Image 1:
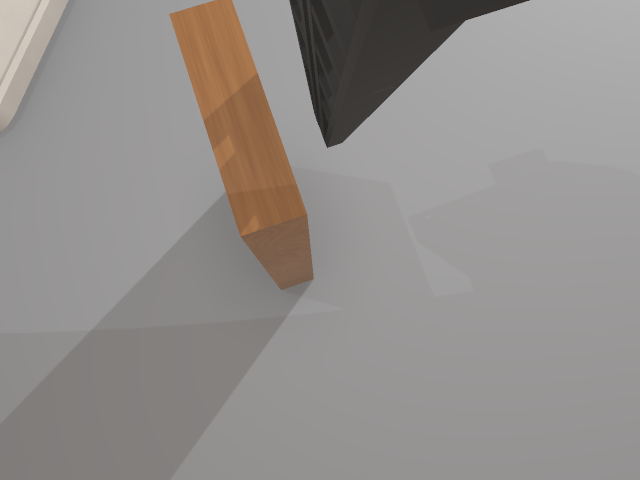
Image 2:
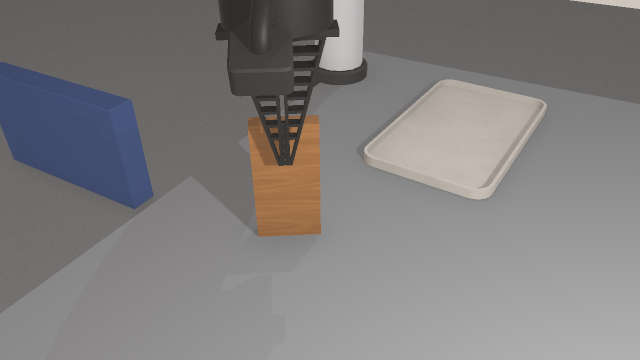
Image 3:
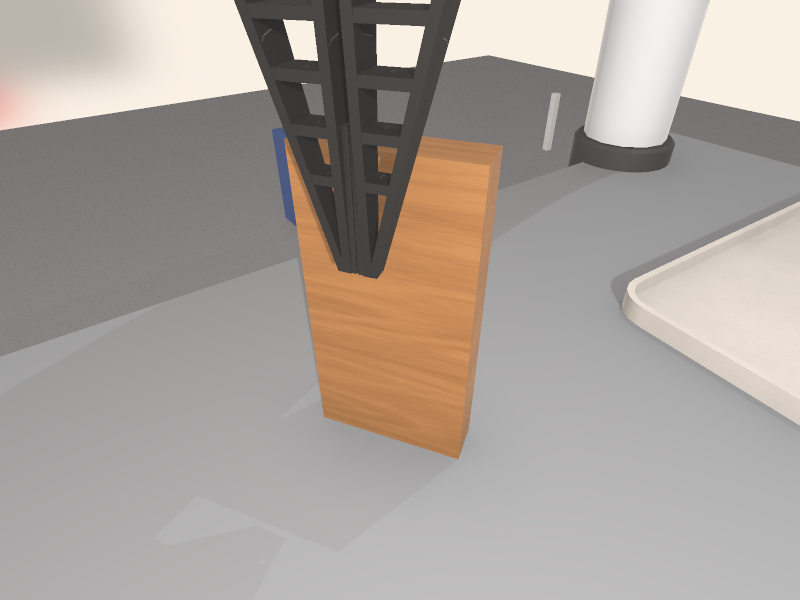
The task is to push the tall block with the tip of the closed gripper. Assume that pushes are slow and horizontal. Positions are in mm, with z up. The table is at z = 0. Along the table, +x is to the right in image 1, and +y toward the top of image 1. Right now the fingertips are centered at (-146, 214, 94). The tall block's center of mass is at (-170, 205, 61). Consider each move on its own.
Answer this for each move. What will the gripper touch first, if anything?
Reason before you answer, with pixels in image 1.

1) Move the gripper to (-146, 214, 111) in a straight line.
Path of the gripper's tip: (328, 128) to (329, 100)
Height above the table: 94 mm to 111 mm
Nothing is in the way.
Answer: Nothing

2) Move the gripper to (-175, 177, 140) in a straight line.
Path of the gripper's tip: (328, 128) to (189, 204)
Height above the table: 94 mm to 140 mm
After 22 mm, a finger hits the tall block at (272, 114).
Answer: The tall block

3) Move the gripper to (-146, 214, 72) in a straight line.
Path of the gripper's tip: (328, 128) to (327, 154)
Height above the table: 94 mm to 72 mm
Nothing is in the way.
Answer: Nothing

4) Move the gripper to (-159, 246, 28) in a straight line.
Path of the gripper's tip: (328, 128) to (297, 121)
Height above the table: 94 mm to 28 mm
Nothing is in the way.
Answer: Nothing
